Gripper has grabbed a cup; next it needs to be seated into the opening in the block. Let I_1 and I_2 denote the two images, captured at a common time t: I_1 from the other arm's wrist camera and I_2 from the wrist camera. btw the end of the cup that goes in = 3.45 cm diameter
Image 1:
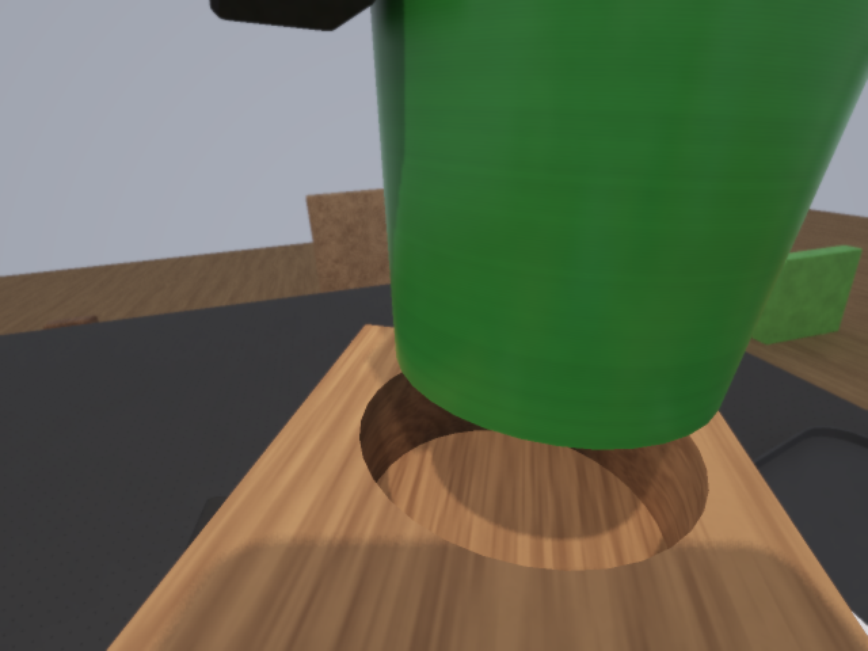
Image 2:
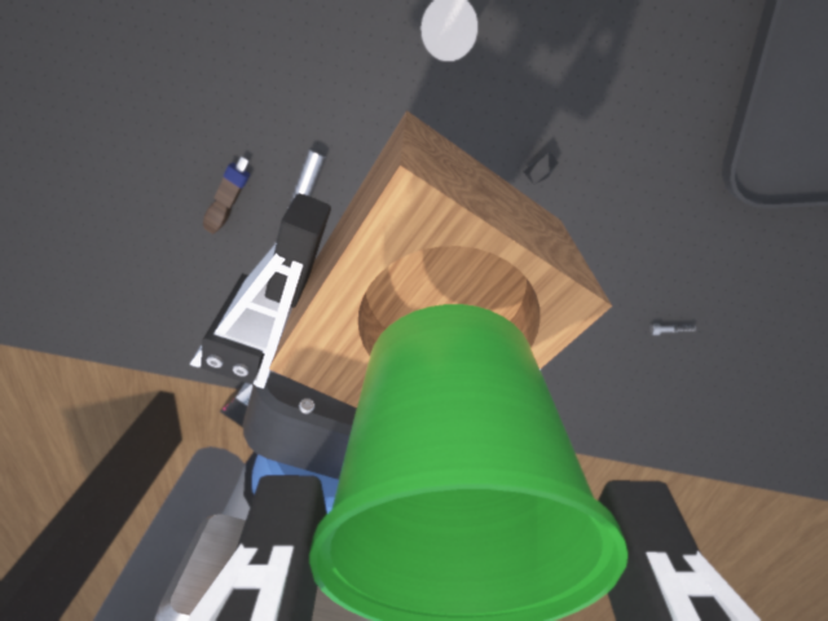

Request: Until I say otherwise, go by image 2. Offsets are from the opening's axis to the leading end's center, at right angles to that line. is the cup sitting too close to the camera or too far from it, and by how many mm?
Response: too far from the camera, 2 mm
